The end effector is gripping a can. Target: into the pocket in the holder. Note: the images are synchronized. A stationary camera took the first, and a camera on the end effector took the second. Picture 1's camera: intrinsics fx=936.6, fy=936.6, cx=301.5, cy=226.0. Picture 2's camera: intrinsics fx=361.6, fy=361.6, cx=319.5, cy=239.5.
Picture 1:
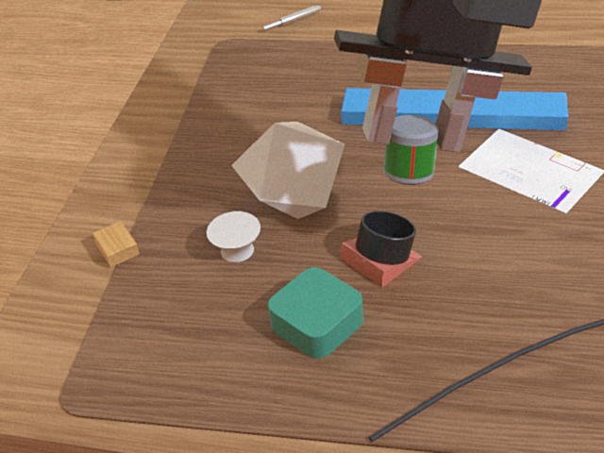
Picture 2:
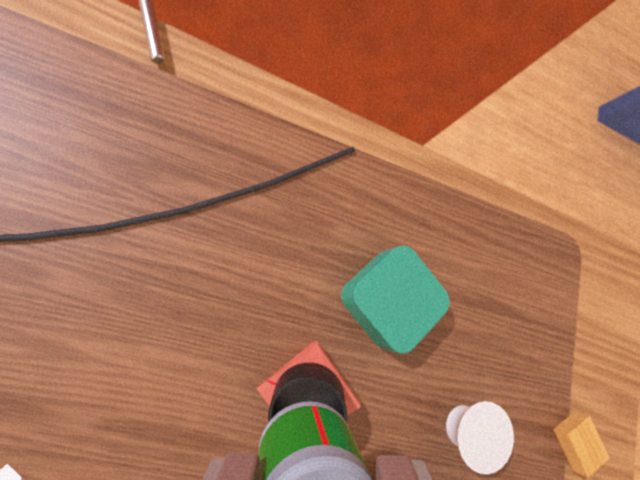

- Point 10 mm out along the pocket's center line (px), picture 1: [392, 211]

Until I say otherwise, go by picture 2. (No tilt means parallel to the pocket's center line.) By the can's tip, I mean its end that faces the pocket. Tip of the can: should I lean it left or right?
Right.

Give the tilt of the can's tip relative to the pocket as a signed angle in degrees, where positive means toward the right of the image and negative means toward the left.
-9°
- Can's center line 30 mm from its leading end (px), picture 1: [412, 129]
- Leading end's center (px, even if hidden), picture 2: [305, 444]

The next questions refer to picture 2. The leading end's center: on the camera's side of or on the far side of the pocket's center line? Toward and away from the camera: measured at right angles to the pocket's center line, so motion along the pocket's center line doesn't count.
Camera's side

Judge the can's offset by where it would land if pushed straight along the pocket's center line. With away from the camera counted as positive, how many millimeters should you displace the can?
13.2 mm
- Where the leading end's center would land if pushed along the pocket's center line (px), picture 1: [392, 235]
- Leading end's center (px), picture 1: [408, 174]
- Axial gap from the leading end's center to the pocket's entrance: 43.2 mm
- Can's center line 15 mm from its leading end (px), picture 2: [311, 474]
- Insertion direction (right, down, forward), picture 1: [-0.17, 0.86, 0.48]
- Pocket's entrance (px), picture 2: [307, 417]

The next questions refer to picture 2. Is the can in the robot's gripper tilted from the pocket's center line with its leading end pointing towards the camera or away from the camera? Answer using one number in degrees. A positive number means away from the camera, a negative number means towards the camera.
1
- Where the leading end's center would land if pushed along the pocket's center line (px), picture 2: [308, 388]
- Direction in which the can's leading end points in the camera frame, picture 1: [-0.02, 0.86, 0.51]
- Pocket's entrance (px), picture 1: [388, 224]
